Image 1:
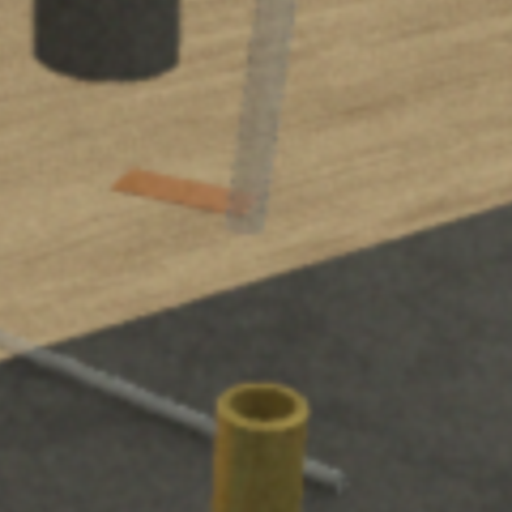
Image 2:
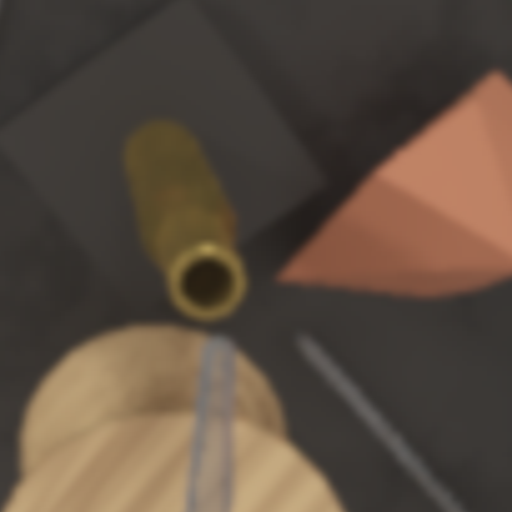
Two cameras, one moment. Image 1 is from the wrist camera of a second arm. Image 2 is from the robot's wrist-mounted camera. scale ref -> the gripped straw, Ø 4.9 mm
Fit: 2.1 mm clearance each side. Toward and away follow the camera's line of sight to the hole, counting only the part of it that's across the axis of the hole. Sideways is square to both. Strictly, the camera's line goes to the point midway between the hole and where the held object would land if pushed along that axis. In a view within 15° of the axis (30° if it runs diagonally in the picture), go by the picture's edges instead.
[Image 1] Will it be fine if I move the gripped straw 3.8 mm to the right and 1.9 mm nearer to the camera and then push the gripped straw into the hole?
Not yet. Swing the gripped straw's rear end 5° to the left and 5° nearer to the camera, pivoting on its tip. Then make that move, and slide it straight in.
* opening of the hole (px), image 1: [262, 404]
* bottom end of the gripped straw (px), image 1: [244, 228]
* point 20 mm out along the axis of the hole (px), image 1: [271, 267]
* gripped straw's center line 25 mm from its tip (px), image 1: [271, 36]
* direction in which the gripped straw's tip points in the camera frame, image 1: [-0.16, 0.89, 0.44]
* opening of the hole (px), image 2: [207, 283]
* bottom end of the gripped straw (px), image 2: [218, 353]
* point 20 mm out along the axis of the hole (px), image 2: [219, 317]
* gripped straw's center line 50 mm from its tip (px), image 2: [211, 464]
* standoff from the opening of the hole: 24.4 mm
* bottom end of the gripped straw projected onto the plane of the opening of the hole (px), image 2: [204, 308]
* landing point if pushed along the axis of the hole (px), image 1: [234, 395]
